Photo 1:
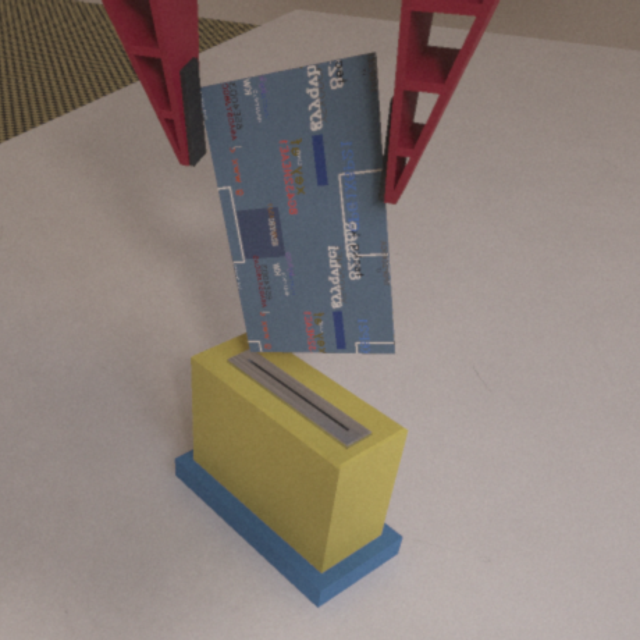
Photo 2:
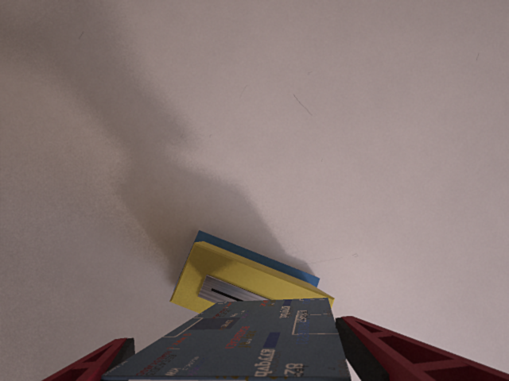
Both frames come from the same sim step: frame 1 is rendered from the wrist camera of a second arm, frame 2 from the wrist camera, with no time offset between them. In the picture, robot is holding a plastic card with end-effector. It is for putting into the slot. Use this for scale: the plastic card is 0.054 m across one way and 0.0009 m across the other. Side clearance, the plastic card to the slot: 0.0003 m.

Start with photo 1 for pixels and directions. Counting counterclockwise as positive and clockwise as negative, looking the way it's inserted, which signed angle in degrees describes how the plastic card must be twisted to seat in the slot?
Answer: -26°

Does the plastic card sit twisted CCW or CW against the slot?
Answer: It sits twisted 26° CCW.

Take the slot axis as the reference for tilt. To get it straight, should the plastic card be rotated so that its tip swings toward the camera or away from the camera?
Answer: Away from the camera

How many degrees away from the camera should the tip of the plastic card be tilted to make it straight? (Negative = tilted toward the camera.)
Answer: 7°

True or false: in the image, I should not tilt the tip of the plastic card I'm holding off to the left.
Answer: False

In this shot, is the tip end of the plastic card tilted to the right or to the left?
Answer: It's tilted to the right.

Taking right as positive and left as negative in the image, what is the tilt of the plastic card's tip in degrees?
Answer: 14°

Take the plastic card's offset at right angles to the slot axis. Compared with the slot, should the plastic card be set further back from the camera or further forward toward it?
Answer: Further forward

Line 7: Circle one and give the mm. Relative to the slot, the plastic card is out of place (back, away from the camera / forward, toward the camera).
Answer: Back, away from the camera, 4 mm

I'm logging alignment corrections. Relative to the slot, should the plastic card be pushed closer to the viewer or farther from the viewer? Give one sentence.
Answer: It should be pushed closer to the viewer.

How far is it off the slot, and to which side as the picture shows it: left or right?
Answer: 7 mm to the right

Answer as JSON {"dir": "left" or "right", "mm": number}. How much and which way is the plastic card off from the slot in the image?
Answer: {"dir": "right", "mm": 7}
